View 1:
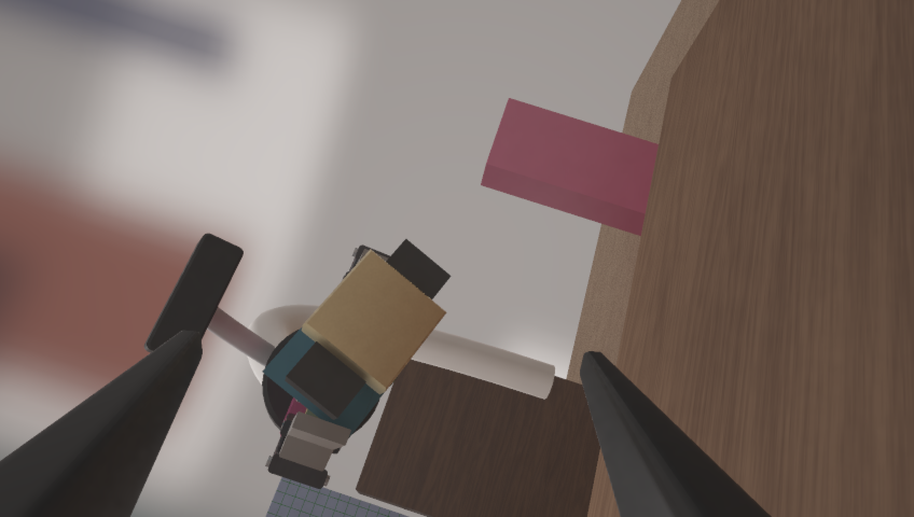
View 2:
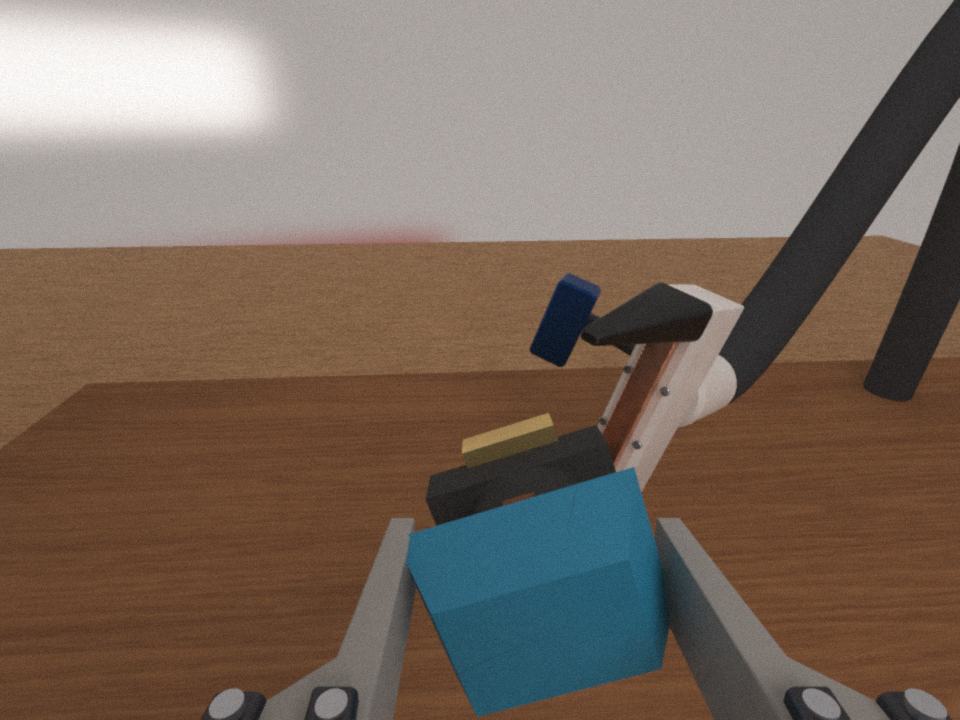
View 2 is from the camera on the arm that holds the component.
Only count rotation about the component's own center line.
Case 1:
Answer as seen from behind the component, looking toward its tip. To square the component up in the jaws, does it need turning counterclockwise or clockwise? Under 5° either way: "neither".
clockwise
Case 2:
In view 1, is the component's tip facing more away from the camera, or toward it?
toward
